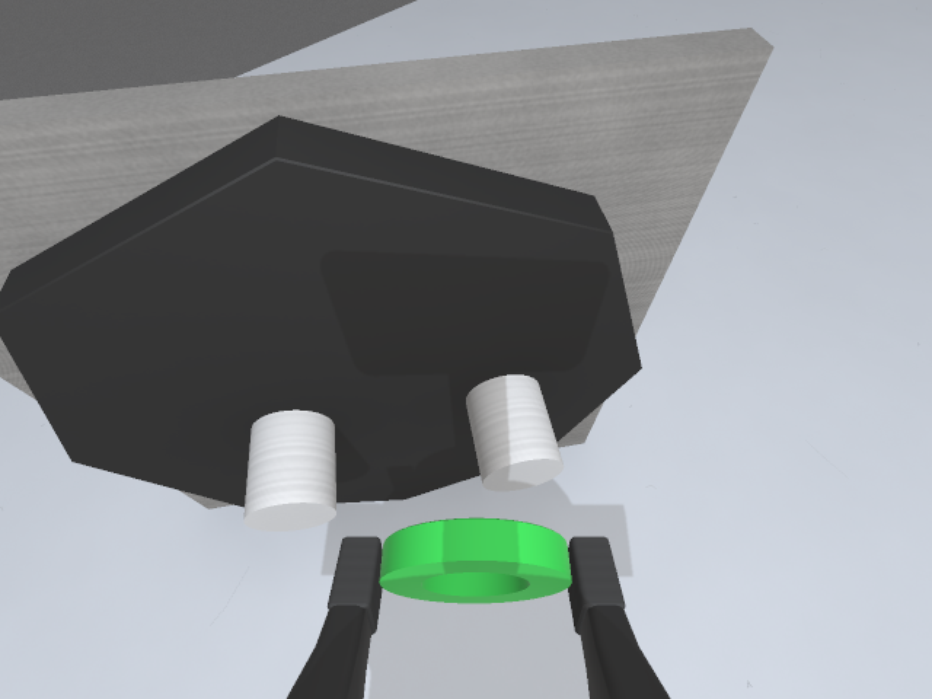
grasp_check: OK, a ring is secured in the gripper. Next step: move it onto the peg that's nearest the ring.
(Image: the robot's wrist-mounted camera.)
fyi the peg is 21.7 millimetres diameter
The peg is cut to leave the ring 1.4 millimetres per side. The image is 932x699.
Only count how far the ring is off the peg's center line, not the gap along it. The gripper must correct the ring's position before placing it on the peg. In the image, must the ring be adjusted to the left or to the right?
To the right
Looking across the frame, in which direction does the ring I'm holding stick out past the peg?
To the left.
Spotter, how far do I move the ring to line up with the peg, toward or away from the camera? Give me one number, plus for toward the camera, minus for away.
-3.9 mm
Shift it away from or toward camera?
Away
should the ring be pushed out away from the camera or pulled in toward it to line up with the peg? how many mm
pushed out away from the camera, 3.9 mm
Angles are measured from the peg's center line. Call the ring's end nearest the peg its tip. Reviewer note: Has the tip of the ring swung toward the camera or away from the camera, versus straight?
The tip has swung 4° away from the camera.
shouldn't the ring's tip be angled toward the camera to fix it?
yes
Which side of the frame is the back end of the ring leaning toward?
Left
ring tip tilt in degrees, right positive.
10
